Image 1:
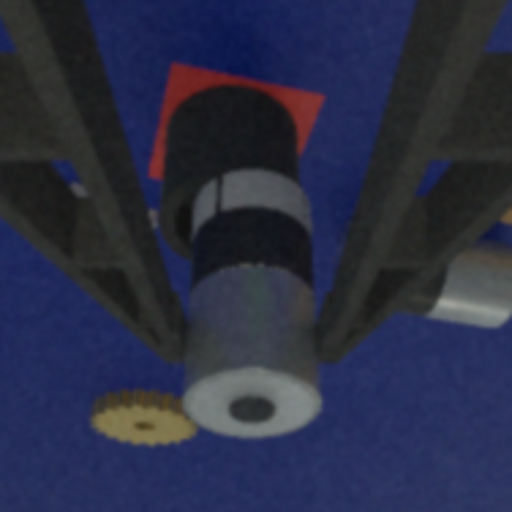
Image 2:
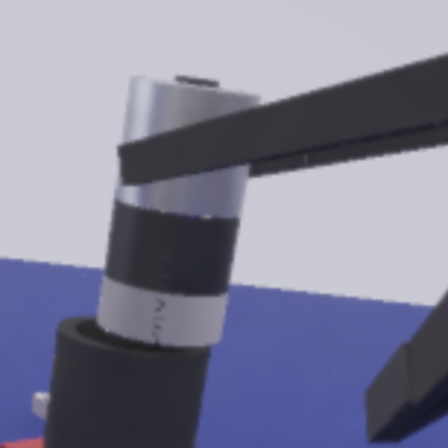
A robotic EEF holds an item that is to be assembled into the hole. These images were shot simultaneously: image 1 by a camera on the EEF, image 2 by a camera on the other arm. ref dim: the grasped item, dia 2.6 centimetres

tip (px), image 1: (252, 211)
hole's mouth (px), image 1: (230, 225)
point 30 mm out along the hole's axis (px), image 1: (227, 330)
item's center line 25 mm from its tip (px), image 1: (252, 301)
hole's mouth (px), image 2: (134, 335)
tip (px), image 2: (158, 330)
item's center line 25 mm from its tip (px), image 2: (176, 211)
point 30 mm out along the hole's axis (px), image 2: (154, 197)
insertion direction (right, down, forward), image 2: [-0.14, 0.94, 0.30]
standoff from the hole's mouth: 4 mm
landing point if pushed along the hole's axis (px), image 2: (155, 348)
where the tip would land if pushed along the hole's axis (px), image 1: (252, 198)
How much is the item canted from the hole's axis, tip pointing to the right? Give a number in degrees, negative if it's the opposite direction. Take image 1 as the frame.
0
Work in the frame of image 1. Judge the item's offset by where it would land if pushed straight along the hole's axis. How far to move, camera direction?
9 mm away from the camera.
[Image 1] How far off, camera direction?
9 mm too close to the camera.
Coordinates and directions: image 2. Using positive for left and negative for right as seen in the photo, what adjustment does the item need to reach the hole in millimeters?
+5 mm
